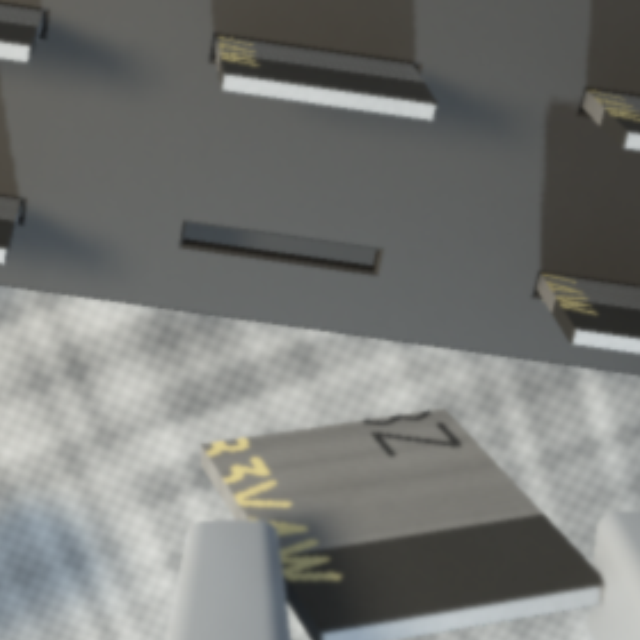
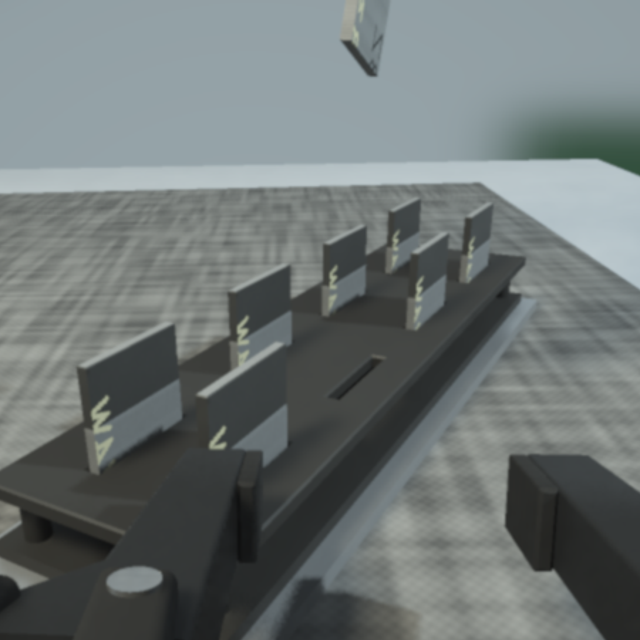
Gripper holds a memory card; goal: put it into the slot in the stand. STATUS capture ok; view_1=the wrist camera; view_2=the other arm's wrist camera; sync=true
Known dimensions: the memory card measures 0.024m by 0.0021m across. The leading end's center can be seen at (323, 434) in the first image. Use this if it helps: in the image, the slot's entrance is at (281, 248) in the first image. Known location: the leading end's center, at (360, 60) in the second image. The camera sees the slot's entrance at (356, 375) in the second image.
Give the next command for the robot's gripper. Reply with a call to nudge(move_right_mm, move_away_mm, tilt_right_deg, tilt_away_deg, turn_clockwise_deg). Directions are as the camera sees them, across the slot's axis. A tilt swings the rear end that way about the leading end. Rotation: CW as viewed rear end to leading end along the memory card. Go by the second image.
nudge(1.1, -0.5, -8, -14, 10)
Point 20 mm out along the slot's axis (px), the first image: (291, 299)
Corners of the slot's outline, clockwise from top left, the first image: (186, 223), (379, 251), (375, 272), (182, 245)
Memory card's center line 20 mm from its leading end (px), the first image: (406, 541)
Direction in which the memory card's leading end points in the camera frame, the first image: [-0.24, -0.47, 0.85]
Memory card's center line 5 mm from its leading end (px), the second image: (364, 31)
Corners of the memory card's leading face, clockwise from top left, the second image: (339, 40), (351, 41), (377, 77), (367, 76)
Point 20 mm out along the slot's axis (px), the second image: (359, 286)
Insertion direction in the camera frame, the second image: [0.03, 0.92, 0.40]
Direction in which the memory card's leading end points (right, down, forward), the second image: [-0.15, 0.97, 0.18]
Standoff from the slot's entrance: 63 mm
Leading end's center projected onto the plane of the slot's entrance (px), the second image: (351, 374)
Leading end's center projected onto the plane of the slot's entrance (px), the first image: (282, 239)
